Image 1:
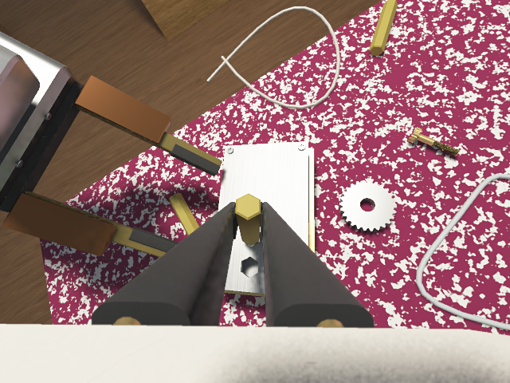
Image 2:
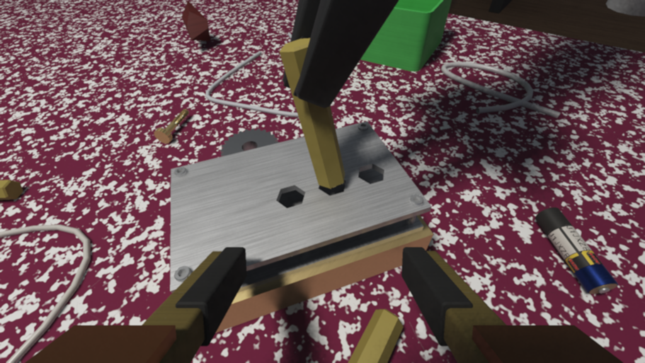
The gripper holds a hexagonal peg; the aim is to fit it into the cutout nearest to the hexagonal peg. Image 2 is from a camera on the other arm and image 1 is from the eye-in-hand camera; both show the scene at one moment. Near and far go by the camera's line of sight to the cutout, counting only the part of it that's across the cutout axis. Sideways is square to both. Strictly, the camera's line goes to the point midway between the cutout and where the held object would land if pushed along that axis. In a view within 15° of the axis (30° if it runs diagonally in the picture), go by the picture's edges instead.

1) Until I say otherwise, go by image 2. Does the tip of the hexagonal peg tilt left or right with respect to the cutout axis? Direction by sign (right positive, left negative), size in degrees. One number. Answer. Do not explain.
+11
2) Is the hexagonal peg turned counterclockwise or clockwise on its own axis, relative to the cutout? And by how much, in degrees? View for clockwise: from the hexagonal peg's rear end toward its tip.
4 deg counterclockwise
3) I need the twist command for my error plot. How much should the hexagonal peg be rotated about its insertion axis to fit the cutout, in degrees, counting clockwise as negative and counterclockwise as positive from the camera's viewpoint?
-4°
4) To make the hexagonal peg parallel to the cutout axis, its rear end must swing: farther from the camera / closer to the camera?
Closer
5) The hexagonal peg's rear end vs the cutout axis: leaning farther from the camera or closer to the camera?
Farther
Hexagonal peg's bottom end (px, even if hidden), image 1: [250, 236]
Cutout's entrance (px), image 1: [251, 236]
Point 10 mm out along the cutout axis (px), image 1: [248, 235]
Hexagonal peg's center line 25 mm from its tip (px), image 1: [250, 227]
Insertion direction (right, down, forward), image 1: [0.23, 0.30, 0.92]
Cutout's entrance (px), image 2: [332, 184]
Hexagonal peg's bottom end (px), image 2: [332, 180]
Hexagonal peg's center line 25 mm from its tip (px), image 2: [321, 139]
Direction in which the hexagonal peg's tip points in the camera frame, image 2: [0.21, 0.77, 0.60]
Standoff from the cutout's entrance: 3.1 mm
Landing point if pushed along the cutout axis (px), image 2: [332, 184]
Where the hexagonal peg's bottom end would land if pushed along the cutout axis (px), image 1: [251, 236]
